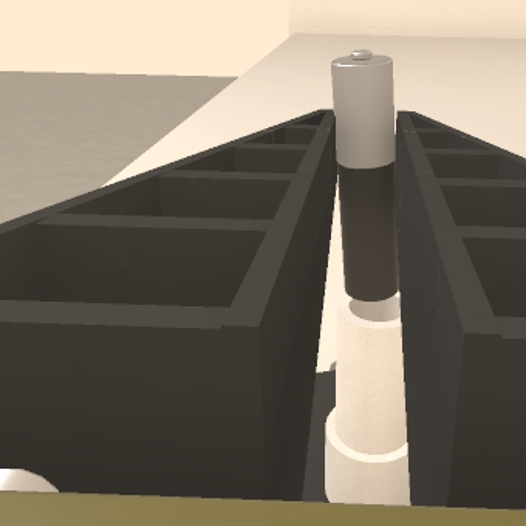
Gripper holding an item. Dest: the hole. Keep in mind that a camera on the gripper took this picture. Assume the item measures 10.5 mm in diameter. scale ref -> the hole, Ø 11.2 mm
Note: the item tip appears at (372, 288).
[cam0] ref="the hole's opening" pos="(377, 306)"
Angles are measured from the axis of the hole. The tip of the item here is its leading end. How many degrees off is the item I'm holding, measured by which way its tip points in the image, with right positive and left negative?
4.0°
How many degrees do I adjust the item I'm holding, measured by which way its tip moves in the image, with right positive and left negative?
-4.0°
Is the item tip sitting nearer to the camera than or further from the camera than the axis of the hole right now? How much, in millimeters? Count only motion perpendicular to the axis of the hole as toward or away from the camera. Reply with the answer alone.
Nearer, 0.6 mm
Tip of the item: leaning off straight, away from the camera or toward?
Away
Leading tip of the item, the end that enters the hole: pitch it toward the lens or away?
Toward the lens
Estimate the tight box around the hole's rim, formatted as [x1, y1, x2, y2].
[349, 292, 406, 321]
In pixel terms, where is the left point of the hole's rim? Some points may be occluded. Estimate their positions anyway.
(348, 305)
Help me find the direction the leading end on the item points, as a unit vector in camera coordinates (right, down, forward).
[0.05, 0.95, 0.32]
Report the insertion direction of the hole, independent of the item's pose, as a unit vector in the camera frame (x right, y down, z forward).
[-0.02, 0.95, 0.30]
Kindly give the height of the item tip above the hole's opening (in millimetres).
4.0 mm
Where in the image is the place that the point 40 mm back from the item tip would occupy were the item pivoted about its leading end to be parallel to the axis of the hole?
(379, 81)
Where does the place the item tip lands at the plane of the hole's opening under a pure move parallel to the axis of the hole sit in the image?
(371, 307)
